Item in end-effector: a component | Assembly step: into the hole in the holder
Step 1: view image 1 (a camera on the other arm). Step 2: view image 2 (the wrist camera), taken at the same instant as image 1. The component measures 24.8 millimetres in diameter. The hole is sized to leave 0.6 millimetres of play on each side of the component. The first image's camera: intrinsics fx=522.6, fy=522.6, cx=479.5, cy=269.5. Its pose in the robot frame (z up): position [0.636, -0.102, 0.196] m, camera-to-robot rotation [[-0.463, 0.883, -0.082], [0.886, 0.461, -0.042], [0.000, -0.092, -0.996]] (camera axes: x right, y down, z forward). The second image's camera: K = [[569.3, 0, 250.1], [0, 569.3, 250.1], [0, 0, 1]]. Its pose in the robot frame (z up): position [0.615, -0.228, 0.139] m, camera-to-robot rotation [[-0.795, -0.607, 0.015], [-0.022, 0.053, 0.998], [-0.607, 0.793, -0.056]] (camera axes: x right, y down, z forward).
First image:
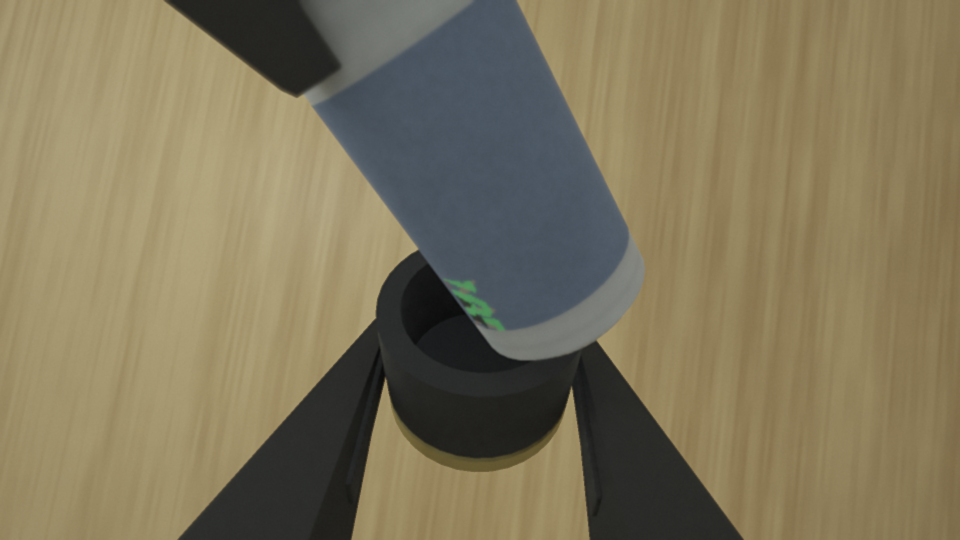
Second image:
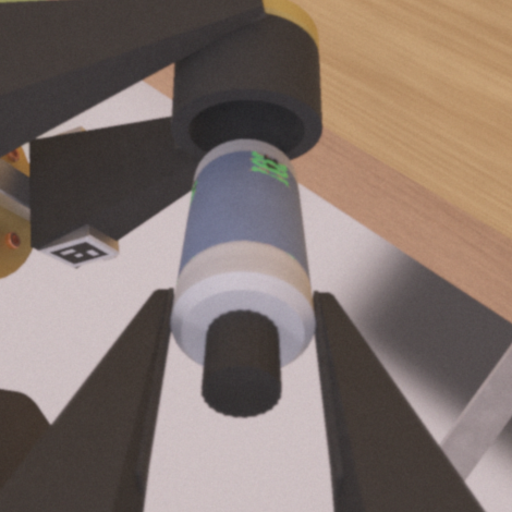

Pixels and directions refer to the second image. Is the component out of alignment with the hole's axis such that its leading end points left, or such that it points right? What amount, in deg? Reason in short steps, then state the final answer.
Leading end at (246, 182)
50 mm back along its center line: (242, 330)
If it were straight, that would be at (245, 396)
The difference has a component of 2.1 px left
At about 5.22 px/mm, that's 2.1 / 5.22 = 0.4 mm
Its back end leans asin(0.4 / 50) = 0° that way
=> 0°
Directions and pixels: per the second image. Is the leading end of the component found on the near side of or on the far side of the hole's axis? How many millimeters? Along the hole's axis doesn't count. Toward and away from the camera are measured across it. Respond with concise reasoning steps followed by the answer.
The second image: leading end at (246, 182), hole at (246, 133)
The first image: leading end at (566, 302), hole at (482, 304)
Let g be the gap along the axis, d the offset away from the second image's camera, and s the offset to the right in the second image
s ≈ -0.2 mm
In the second image it looks 11.7 mm out along the axis: 0.86 g + 0.51 d = 11.7
In the first image it looks 12.1 mm across the axis (right is positive): 0.95 d + 0.32 s = 12.1
Solving: g = 6.0 mm, d = 12.8 mm
=> 12.8 mm to the far side
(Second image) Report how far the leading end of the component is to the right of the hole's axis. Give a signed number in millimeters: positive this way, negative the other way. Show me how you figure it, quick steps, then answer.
Leading end at (246, 182), hole at (246, 133)
Gap along the axis ≈ 6.0 mm
Pushed straight in, it lands at (246, 160)
Its miss has a component of 0.6 px left
Scale that way ≈ 4.28 px/mm
Offset = 0.6 / 4.28 = 0.1 mm
=> -0.1
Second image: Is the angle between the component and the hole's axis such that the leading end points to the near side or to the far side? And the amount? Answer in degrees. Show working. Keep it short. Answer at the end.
If it were straight, the component would be seen about 64° from end-on
It's seen about 30° from end-on
Its back end leans 64 - 30 = 34° to the near side, so its leading end points to the far side
=> 34° to the far side
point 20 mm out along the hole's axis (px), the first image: (487, 204)
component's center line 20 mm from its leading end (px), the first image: (498, 192)
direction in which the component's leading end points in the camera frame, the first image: [0.51, 0.73, 0.46]
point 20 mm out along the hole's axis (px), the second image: (246, 216)
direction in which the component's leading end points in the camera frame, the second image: [0.00, -0.60, 0.80]
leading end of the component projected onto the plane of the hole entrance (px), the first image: (560, 328)
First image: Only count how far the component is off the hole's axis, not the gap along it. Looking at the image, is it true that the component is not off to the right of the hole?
No
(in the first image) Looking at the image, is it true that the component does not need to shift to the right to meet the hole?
Yes
